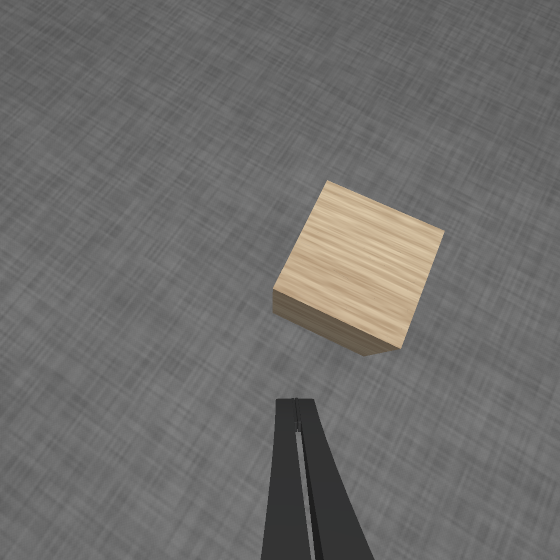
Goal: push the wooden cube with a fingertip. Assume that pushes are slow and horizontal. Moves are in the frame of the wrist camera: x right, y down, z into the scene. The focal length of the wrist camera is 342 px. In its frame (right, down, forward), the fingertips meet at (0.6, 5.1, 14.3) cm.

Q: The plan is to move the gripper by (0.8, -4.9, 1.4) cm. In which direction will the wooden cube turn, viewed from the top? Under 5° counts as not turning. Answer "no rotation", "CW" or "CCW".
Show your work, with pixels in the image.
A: The push goes from (294, 402) to (310, 283).
In the image, it goes mostly up.
The center of mass is at (347, 277). Projected to the push's height, it's at (353, 269).
The push's line passes left of the center of mass.
Pushing up, left of the center of mass, turns it clockwise.
Answer: CW

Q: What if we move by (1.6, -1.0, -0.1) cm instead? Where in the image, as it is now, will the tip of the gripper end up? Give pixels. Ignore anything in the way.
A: (332, 379)

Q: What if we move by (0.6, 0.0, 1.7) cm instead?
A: (305, 389)

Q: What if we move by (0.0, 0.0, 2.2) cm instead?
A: (292, 385)

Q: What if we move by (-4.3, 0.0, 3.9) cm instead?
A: (210, 375)
